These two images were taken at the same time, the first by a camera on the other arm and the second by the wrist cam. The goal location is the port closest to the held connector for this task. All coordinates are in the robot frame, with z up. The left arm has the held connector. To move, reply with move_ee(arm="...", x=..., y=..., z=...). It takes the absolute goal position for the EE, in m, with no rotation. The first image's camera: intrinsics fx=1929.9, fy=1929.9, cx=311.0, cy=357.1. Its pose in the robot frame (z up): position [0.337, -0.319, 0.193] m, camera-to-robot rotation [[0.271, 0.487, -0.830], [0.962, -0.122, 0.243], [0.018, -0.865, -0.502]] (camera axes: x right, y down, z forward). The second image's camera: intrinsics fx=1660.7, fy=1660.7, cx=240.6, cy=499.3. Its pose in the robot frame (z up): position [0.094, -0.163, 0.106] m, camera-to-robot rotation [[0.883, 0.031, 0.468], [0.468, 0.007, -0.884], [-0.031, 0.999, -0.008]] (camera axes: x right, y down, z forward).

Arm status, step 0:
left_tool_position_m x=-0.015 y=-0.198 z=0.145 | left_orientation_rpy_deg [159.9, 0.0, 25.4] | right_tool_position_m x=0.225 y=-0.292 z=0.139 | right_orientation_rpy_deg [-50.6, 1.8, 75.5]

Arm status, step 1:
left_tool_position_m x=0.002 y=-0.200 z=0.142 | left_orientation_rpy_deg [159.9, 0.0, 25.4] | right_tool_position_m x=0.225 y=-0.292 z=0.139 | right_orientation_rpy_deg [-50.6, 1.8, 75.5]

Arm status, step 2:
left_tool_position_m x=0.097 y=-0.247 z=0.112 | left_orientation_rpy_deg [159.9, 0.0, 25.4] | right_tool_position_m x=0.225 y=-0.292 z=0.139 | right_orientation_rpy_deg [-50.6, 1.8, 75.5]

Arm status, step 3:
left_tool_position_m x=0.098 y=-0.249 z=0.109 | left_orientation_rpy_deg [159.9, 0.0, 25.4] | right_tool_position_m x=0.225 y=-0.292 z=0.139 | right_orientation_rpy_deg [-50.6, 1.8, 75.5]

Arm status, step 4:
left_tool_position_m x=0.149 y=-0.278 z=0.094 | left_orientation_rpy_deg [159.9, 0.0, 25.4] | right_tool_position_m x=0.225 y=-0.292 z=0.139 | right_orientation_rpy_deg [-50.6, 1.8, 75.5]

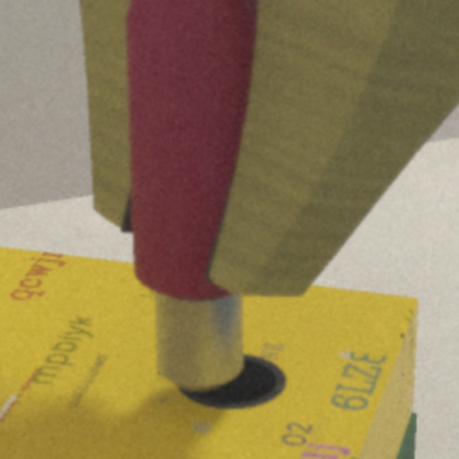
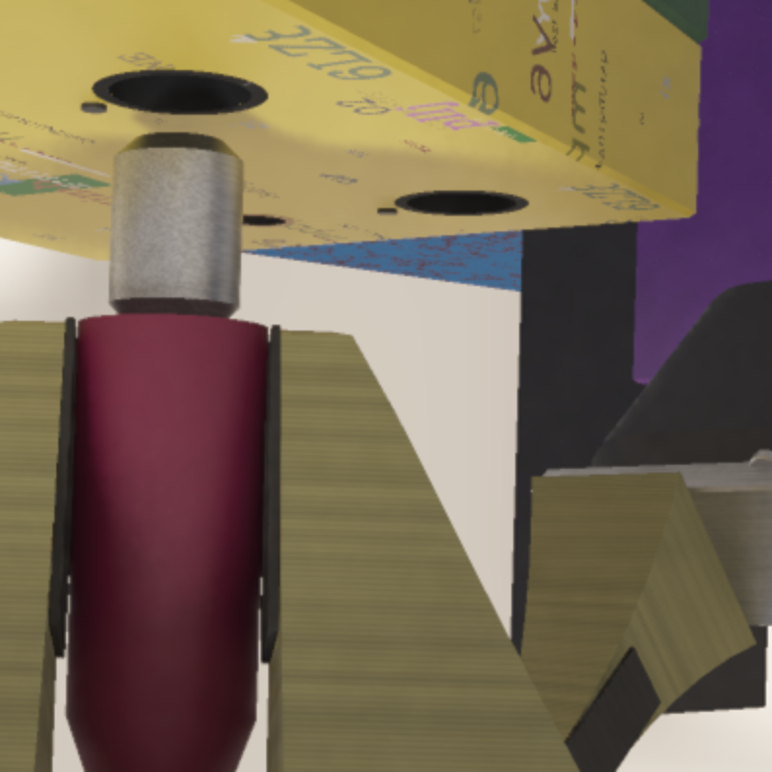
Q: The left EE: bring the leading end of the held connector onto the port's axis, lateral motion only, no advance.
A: move_ee(arm="left", x=0.147, y=-0.274, z=0.094)
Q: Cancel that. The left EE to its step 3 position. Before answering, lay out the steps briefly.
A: Now at x=0.149 y=-0.278 z=0.094
Move by x=-0.051 y=0.029 z=0.015
x: 0.149 - 0.051 = 0.098
y: -0.278 + 0.029 = -0.249
z: 0.094 + 0.015 = 0.109
Answer: move_ee(arm="left", x=0.098, y=-0.249, z=0.109)
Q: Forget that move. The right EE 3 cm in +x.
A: move_ee(arm="right", x=0.255, y=-0.292, z=0.139)
